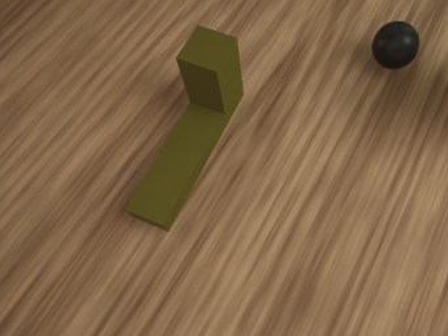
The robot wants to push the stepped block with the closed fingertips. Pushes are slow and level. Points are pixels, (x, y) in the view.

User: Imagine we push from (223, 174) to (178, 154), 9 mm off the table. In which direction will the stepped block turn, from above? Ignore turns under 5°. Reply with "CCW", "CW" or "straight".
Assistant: CW

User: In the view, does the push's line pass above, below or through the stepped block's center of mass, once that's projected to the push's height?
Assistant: Below it

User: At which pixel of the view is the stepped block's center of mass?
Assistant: (199, 112)

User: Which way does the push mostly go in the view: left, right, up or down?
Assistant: left
